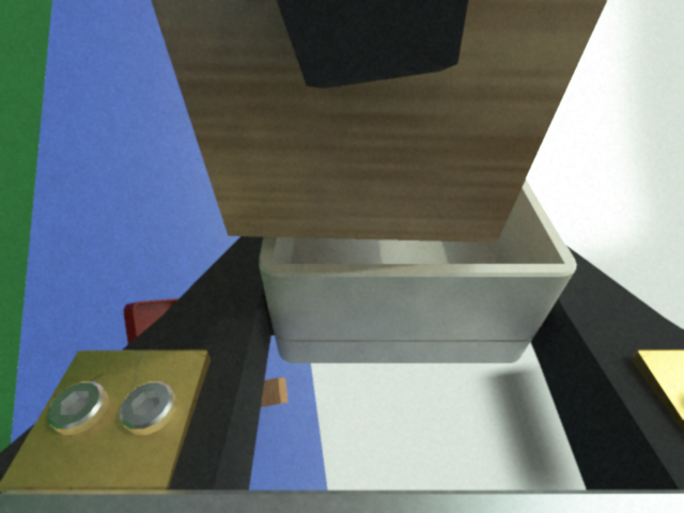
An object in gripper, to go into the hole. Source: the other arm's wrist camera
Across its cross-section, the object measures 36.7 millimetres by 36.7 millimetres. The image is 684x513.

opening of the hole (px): [402, 180]
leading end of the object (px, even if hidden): [361, 161]
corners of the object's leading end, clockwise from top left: [272, 105], [451, 108], [489, 242], [235, 235]
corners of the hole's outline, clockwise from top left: [296, 126], [487, 126], [565, 263], [271, 263]
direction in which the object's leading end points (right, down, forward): [0.00, 0.64, 0.77]
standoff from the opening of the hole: 3.9 mm
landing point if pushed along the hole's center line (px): [360, 181]

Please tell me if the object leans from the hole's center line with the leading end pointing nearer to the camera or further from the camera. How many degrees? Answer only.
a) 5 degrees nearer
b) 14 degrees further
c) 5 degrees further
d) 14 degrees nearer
c

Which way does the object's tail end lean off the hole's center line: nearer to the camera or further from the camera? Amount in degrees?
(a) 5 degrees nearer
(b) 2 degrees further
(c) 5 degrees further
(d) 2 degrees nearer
a

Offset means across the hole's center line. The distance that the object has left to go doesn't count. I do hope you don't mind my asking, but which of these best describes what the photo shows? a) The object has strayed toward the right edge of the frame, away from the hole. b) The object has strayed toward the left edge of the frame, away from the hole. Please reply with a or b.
b

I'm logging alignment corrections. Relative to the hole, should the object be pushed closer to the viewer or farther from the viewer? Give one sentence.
It should be pushed farther from the viewer.

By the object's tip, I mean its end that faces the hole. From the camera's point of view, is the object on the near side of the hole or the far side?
The near side.

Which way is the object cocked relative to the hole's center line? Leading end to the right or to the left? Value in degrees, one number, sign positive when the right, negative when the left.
-1

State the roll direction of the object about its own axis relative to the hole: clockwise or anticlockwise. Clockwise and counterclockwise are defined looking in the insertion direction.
clockwise

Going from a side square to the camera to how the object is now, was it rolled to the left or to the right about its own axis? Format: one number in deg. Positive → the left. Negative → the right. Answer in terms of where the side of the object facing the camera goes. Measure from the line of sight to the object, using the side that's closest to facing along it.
-2
